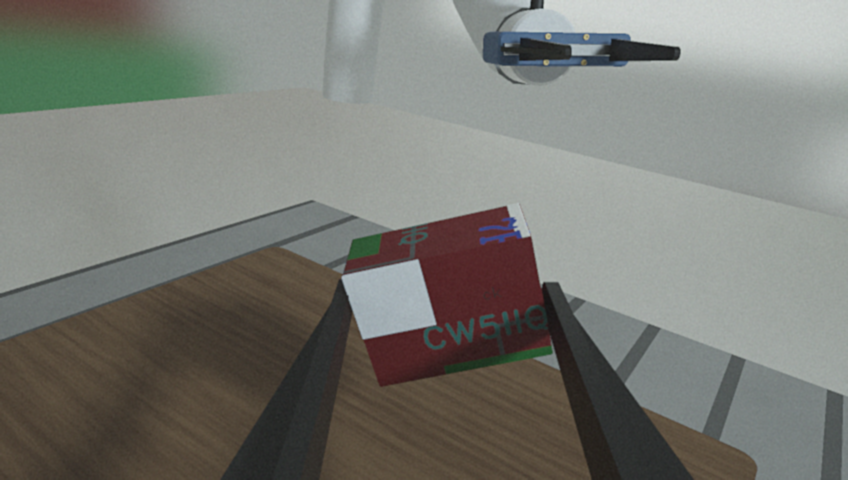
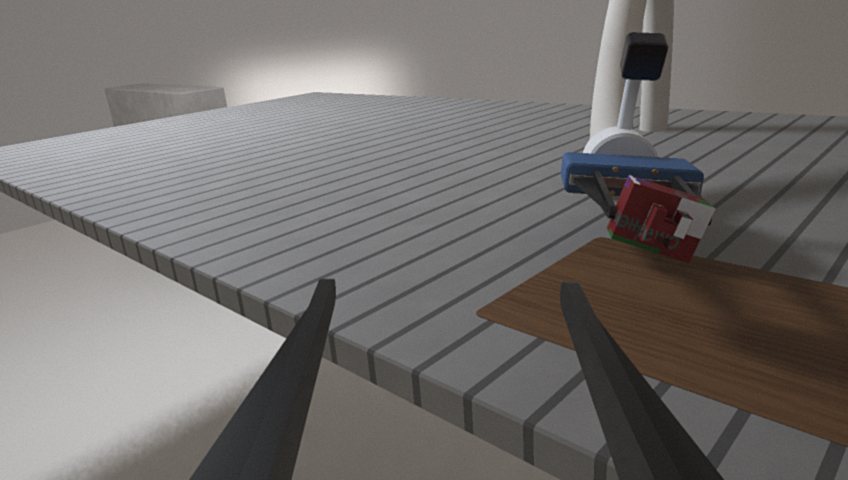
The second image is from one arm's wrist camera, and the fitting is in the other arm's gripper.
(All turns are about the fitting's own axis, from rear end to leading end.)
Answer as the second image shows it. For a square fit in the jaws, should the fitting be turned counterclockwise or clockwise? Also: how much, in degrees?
14.3° counterclockwise
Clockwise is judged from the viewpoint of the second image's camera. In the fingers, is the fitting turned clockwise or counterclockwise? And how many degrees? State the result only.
14.3° clockwise
